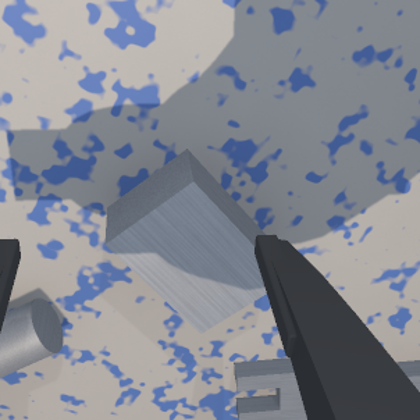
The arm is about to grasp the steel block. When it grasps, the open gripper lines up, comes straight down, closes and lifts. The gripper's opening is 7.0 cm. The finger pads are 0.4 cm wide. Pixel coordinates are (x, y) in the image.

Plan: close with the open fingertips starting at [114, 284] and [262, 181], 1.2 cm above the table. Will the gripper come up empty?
No
